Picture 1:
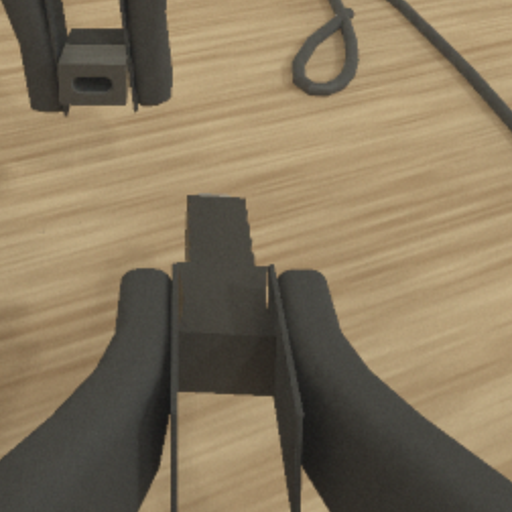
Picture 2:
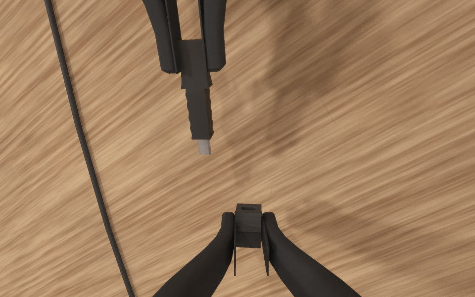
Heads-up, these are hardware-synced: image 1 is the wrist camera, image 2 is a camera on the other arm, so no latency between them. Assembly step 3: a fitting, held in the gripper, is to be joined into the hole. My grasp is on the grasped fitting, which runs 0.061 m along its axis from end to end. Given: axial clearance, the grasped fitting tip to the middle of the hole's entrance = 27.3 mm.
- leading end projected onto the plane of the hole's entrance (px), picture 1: (213, 138)
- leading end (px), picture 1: (213, 199)
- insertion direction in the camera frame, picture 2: [0.01, 0.94, 0.34]
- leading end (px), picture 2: (205, 153)
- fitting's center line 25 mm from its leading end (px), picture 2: (200, 112)
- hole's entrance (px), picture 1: (92, 85)

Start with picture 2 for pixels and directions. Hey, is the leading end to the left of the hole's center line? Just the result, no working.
yes

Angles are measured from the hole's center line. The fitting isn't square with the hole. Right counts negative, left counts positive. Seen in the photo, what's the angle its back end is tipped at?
3°

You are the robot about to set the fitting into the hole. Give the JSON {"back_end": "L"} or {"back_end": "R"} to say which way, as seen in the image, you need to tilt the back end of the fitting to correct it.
{"back_end": "R"}
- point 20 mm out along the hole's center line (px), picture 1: (81, 123)
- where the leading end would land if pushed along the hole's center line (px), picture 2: (207, 195)
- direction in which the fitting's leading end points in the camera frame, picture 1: [0.02, -0.22, 0.97]

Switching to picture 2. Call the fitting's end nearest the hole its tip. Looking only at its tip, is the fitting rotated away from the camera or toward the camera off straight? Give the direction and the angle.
Away from the camera, 6°
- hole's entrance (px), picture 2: (248, 208)

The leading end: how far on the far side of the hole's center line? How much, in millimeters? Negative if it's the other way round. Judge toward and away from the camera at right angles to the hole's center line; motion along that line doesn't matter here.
+15.5

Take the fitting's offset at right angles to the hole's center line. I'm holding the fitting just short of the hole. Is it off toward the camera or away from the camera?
It's off away from the camera.

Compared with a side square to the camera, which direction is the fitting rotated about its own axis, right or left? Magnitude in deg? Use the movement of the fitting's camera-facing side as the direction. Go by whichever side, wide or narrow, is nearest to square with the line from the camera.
Unclear from this view: probably between 46° left and 13° left. A closer look or another angle would help.

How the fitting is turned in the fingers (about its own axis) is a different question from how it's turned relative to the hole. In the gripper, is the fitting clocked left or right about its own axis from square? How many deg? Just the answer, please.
left, 3°
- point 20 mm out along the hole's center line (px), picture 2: (248, 175)
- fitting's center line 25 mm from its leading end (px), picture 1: (217, 254)

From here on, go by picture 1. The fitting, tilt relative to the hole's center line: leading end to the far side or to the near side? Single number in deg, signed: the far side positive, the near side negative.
+6

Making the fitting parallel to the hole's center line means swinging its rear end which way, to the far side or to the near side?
far side
